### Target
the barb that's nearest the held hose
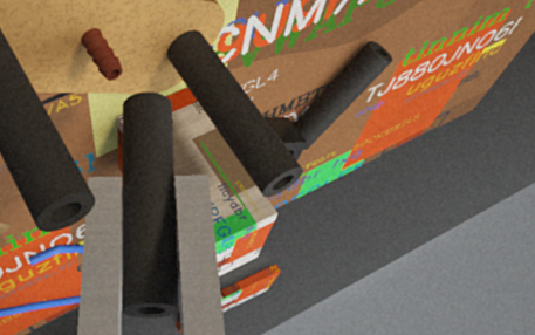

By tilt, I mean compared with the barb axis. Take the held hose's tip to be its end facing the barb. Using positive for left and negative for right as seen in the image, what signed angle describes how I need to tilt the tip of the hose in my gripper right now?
27°
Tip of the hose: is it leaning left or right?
Right.
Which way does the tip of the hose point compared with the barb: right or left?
Right
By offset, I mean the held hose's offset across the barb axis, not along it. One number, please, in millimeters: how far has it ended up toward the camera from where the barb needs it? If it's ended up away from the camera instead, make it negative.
-3.7 mm
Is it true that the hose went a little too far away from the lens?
Yes
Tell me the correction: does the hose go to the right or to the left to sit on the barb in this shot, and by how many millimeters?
To the left, 2.4 millimeters
